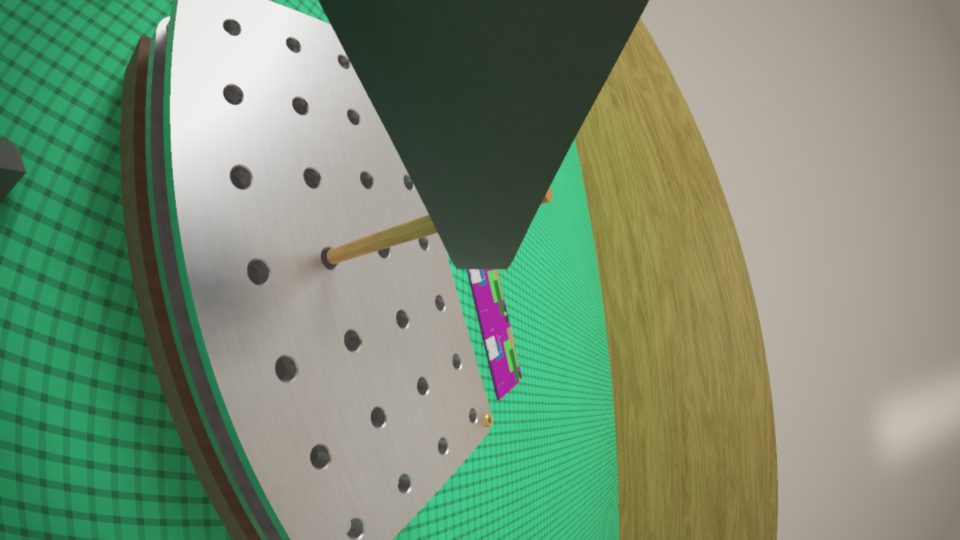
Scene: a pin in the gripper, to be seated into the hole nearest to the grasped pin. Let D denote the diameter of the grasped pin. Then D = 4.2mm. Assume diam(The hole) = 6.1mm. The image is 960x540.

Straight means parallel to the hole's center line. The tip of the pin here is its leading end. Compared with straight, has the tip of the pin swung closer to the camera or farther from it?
farther
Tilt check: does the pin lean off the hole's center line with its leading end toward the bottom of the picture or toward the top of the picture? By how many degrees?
Up, 1°
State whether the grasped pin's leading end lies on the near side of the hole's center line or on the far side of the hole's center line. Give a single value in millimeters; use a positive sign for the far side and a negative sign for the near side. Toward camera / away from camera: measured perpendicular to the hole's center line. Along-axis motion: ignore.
0.0
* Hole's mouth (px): [330, 258]
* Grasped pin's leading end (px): [332, 256]
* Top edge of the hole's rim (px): [326, 247]
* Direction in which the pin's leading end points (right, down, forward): [-0.84, 0.16, 0.51]
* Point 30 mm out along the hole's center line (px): [413, 227]
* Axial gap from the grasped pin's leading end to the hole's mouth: 1.2 mm
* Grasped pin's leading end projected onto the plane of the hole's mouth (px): [329, 257]
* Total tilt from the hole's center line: 5°
